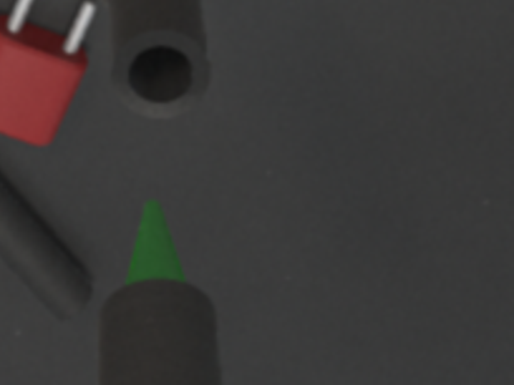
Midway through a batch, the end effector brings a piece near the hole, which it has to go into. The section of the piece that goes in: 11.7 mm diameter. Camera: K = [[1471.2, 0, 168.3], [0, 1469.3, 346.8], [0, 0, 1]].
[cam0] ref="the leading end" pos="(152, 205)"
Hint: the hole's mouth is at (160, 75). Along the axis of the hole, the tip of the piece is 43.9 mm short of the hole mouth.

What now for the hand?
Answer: Tilt the piece's tail end 6 degrees closer to the camera, pivoting on its leading end. Move the piece 2.9 mm right and 0.9 mm farther from the camera. Then guide it straight in.
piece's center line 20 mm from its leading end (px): (156, 290)
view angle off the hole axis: 29 degrees
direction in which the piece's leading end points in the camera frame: [-0.03, -0.72, 0.69]
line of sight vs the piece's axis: 40 degrees
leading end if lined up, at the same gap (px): (171, 208)
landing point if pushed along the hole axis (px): (144, 71)
